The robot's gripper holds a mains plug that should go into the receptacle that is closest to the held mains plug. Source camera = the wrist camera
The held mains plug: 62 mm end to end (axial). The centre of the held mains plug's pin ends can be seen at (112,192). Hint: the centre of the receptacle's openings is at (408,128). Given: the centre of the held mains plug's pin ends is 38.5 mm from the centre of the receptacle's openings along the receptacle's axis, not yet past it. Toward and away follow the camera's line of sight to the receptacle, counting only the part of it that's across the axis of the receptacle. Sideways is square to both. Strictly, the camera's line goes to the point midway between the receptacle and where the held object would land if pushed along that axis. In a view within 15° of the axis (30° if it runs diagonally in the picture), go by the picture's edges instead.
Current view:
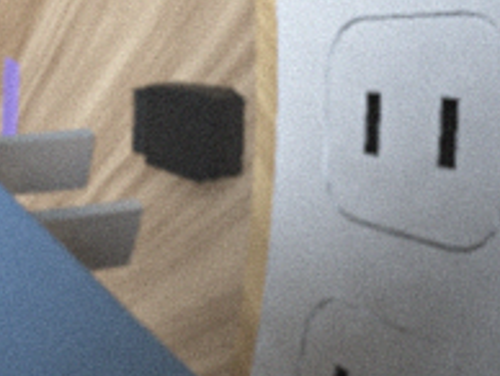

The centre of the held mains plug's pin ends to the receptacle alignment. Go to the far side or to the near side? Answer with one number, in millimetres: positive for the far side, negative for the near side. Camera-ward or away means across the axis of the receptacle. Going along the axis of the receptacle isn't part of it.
-2
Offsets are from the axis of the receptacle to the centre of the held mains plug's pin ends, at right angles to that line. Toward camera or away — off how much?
2 mm away from the camera.
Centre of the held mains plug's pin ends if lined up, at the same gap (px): (119,184)
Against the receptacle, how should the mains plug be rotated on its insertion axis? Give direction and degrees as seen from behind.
Anticlockwise 20°
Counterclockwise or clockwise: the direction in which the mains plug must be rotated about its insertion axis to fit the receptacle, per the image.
counterclockwise
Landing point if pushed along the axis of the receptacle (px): (399,136)
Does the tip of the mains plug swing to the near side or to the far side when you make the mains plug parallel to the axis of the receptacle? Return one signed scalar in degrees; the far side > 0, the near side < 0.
2
